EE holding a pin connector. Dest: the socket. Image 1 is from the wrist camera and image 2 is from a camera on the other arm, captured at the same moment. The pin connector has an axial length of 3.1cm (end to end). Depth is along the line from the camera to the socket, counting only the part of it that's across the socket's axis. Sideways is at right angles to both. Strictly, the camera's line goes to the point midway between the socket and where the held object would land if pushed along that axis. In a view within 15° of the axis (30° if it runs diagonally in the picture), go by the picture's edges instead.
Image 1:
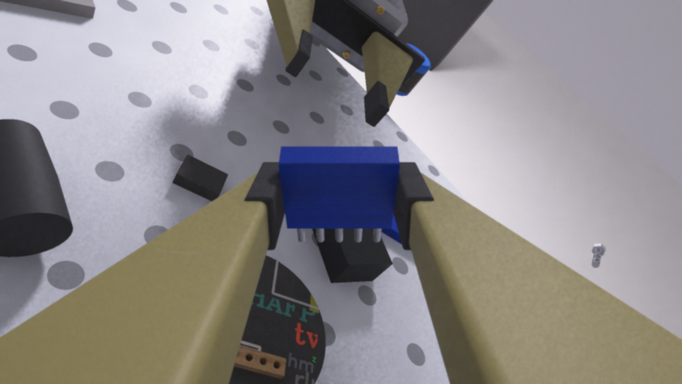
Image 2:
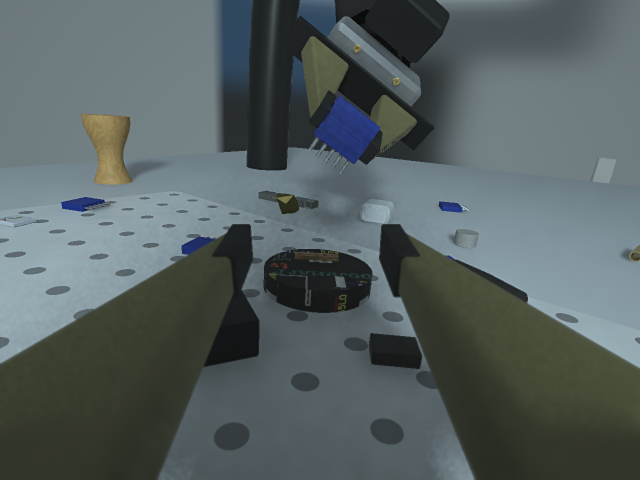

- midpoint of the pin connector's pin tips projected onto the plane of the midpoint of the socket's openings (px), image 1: (253, 327)

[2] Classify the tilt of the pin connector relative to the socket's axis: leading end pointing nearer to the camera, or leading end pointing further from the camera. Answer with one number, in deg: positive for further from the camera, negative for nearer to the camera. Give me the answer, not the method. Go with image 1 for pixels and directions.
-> +21
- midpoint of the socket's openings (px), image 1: (249, 357)
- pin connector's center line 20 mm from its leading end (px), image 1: (339, 188)

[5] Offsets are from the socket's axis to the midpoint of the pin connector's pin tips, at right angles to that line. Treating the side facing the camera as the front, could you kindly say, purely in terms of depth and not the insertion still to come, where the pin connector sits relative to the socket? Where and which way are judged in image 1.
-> Behind it

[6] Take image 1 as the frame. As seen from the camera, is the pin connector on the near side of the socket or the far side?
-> far
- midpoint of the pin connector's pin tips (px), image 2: (324, 162)
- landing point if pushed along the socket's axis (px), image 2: (317, 260)
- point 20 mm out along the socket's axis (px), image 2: (319, 222)
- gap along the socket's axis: 0.057 m
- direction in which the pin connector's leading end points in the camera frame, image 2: [-0.58, 0.79, 0.22]

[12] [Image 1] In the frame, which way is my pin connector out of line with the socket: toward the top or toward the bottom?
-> top
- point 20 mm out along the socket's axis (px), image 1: (276, 331)
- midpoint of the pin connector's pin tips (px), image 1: (339, 239)

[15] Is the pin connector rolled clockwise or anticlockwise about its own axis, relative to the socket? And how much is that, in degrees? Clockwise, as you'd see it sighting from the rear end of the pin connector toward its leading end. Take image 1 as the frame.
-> 2 degrees anticlockwise
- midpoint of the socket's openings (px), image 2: (316, 254)

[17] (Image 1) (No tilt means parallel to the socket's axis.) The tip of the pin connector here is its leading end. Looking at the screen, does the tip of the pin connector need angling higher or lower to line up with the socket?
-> Higher

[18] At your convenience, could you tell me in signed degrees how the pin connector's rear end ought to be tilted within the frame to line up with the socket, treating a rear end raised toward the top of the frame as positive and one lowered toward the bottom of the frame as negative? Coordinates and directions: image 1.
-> -24°
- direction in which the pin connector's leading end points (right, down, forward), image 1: [0.00, 0.68, 0.73]

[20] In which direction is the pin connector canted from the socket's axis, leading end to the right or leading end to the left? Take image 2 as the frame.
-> left

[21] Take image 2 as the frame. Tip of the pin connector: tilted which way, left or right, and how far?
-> 31° to the left

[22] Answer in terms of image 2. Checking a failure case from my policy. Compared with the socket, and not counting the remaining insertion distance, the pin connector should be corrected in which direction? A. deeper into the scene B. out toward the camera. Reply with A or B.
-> A

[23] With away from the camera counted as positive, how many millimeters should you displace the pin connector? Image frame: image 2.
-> 11 mm
